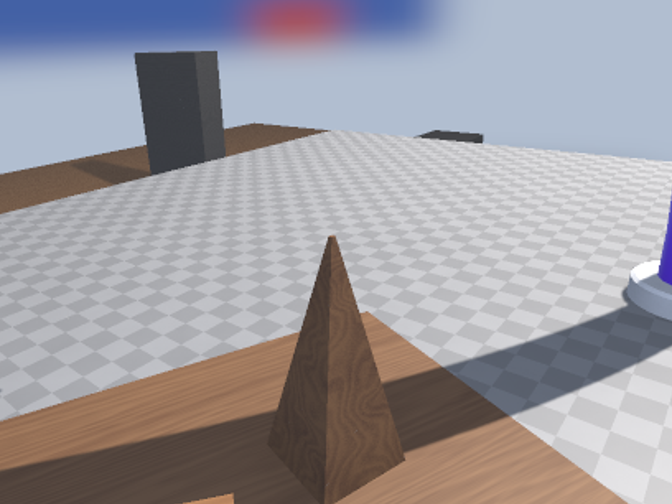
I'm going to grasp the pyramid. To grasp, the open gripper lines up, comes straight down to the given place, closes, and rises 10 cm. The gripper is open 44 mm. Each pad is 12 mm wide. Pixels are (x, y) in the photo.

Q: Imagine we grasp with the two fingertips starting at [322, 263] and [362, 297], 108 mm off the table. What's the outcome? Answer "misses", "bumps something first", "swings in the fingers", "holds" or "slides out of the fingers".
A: holds
